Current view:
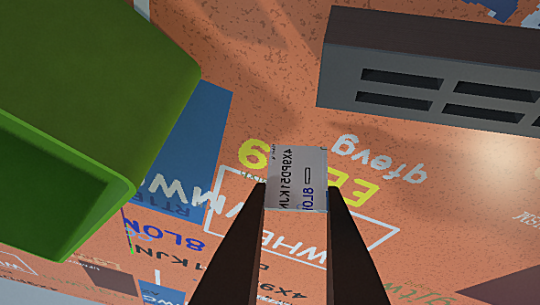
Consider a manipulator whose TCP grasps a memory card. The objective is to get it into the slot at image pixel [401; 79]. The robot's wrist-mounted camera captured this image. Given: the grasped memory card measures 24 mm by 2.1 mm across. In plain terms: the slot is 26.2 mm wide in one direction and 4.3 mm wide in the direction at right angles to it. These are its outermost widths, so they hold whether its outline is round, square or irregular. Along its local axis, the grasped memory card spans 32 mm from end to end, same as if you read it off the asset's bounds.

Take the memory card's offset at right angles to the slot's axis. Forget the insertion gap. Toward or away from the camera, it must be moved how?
Toward the camera

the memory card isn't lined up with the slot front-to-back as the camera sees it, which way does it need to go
forward, toward the camera

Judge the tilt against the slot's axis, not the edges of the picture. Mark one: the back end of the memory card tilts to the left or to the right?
right

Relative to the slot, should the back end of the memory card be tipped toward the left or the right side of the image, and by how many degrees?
Toward the left side, 7.3 degrees

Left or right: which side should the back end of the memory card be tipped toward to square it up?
Left

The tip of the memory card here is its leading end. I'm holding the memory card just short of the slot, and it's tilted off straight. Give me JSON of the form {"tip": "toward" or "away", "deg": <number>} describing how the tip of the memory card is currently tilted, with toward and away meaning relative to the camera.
{"tip": "toward", "deg": 2.0}

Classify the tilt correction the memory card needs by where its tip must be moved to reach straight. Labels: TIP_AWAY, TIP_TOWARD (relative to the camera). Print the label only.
TIP_AWAY

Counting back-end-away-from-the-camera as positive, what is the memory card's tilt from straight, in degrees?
2.0 degrees

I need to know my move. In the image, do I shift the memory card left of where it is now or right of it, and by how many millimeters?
Right of it, 34.4 mm

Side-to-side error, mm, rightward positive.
-34.4 mm

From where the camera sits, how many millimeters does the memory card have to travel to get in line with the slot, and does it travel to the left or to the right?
34.4 mm, to the right
